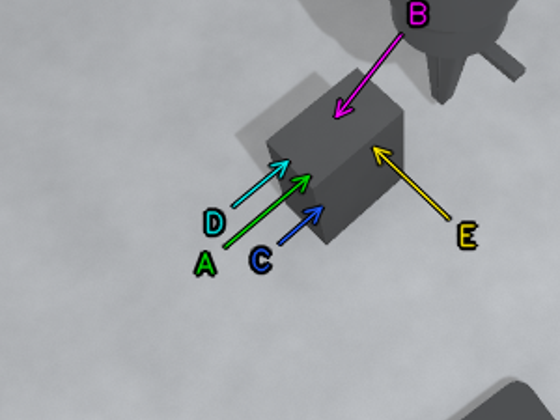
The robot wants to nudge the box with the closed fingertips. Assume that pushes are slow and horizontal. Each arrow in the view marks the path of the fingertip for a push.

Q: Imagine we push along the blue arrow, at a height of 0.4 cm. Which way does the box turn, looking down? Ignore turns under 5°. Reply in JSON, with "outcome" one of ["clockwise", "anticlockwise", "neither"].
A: {"outcome": "neither"}
